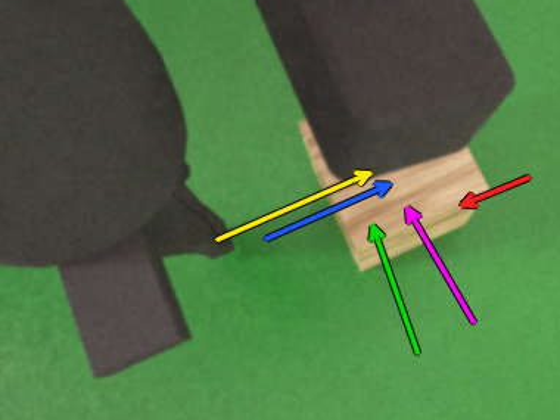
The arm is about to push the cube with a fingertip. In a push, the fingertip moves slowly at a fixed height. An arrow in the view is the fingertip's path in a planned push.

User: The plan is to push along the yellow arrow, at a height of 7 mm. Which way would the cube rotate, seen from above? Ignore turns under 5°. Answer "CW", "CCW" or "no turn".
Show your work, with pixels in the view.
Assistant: The push goes from [217, 239] to [369, 173].
In the view, it goes mostly right.
The center of mass is at [390, 179]. Projected to the push's height, it's at [389, 191].
The push's line passes above the center of mass.
Pushing right, above the center of mass, turns it clockwise.
Answer: CW
